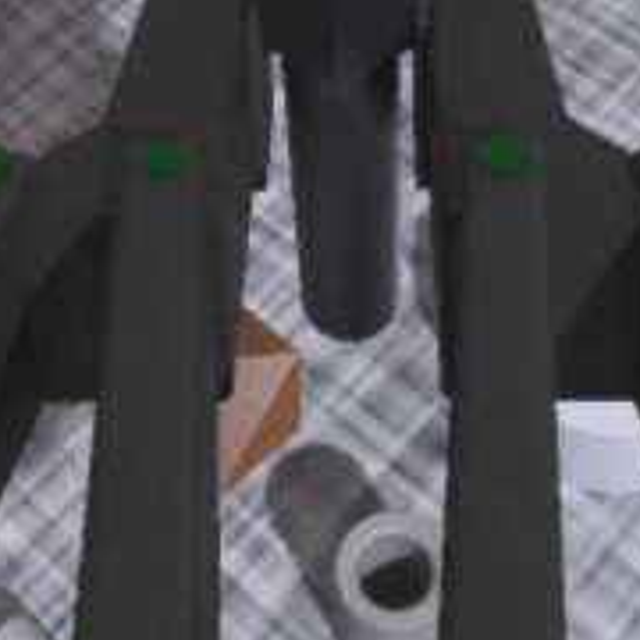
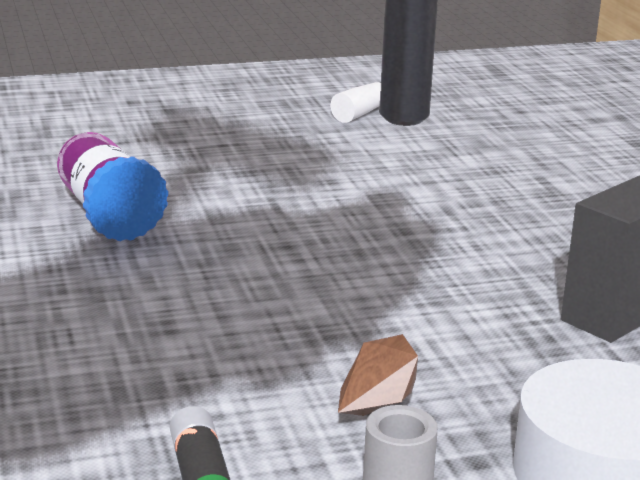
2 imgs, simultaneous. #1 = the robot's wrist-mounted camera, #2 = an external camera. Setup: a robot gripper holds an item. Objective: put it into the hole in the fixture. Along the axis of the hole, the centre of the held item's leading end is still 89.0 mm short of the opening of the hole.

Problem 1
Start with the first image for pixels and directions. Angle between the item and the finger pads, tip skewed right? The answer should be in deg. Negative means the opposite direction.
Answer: 0
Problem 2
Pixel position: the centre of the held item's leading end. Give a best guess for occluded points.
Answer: [350, 303]
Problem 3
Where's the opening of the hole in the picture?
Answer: [394, 568]
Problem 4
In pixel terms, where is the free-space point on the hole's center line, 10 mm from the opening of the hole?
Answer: [394, 545]
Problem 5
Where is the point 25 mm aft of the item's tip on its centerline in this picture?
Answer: [346, 198]
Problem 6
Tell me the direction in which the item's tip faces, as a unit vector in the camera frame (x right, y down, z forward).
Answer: [0.03, 0.67, 0.75]
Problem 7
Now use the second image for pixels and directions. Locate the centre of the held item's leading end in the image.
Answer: [404, 119]
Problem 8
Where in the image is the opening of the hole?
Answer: [401, 424]
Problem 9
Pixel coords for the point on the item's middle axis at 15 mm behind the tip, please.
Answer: [407, 62]
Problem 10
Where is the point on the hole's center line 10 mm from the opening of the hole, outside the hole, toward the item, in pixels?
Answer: [404, 393]
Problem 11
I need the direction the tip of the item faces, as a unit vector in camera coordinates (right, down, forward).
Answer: [-0.03, 0.90, 0.43]
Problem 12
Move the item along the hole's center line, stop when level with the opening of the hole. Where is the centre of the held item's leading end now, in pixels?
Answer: [385, 416]
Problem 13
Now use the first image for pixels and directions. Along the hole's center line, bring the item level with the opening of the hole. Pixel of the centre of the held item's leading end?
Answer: [360, 565]
